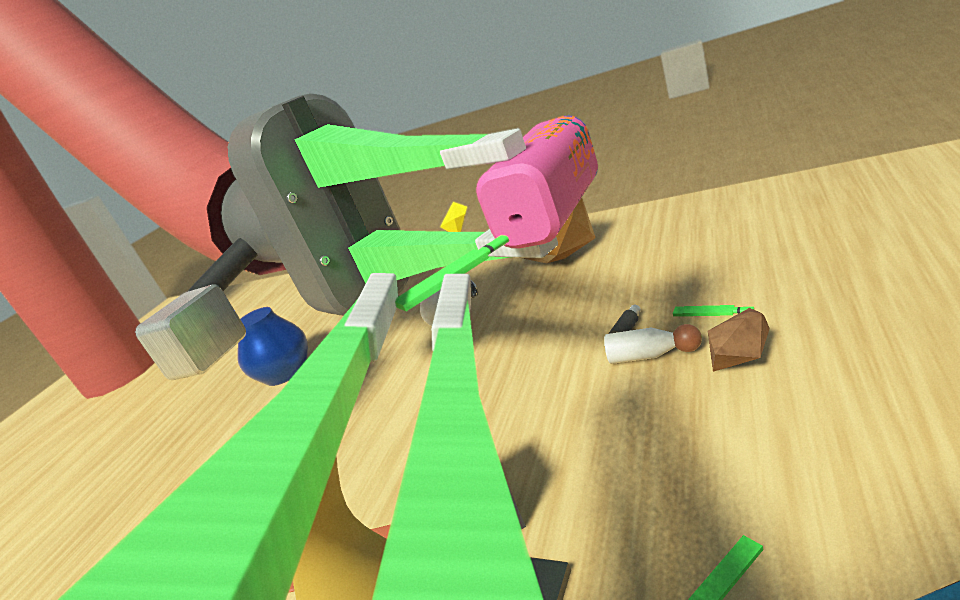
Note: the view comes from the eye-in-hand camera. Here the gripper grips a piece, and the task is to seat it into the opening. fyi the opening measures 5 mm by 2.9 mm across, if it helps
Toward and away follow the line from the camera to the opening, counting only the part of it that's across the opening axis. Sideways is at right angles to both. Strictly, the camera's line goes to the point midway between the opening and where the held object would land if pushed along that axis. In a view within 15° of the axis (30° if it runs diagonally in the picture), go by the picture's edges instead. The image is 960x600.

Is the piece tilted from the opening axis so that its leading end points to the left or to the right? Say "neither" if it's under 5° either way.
Right

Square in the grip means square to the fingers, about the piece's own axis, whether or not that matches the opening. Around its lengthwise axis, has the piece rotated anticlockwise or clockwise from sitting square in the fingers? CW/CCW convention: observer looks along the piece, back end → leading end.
Anticlockwise

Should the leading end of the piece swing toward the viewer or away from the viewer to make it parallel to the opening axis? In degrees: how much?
Away, 25°

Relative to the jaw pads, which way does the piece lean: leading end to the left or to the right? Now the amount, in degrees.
Right, 47°

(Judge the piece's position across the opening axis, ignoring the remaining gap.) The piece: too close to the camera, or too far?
Too far

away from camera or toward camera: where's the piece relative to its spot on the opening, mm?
away from camera, 0.9 mm

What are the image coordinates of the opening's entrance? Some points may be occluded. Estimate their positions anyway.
(515, 218)

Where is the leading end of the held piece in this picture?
(505, 238)

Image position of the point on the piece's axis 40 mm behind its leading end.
(404, 302)

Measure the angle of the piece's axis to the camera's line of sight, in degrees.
60°

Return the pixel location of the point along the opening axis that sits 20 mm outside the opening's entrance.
(493, 245)

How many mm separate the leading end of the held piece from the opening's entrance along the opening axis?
11.8 mm

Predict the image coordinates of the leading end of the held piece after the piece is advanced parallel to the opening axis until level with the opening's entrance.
(517, 223)

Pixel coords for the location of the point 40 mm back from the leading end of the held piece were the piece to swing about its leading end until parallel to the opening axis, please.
(452, 303)

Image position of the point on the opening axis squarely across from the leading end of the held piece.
(502, 233)

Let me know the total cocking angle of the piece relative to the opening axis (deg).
29°
